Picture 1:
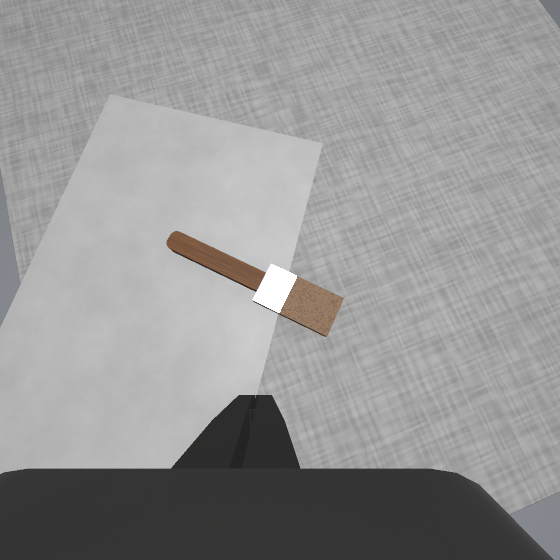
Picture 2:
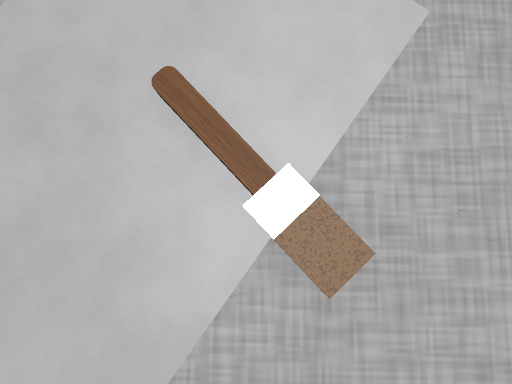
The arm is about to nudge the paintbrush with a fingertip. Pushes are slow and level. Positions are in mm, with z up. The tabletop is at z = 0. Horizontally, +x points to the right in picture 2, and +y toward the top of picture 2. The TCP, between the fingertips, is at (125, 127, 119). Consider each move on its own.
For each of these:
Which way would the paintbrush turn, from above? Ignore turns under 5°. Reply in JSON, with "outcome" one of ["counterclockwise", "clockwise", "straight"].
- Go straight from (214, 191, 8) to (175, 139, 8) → {"outcome": "clockwise"}
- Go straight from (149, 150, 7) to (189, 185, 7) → {"outcome": "counterclockwise"}
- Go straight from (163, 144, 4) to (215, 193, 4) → {"outcome": "counterclockwise"}
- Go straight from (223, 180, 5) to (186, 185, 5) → {"outcome": "clockwise"}
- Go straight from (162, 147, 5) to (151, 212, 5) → {"outcome": "counterclockwise"}
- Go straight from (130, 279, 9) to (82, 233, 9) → {"outcome": "counterclockwise"}
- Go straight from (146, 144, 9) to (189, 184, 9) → {"outcome": "counterclockwise"}
